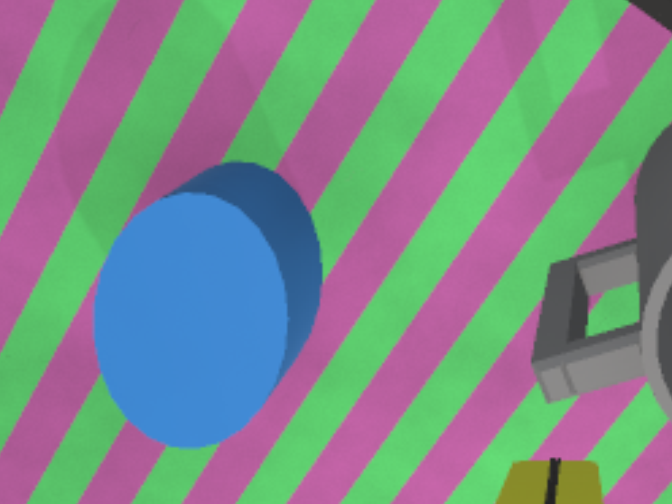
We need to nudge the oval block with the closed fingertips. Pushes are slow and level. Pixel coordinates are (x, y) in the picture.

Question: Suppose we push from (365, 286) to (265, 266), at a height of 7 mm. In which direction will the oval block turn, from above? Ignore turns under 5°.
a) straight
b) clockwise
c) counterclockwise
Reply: c
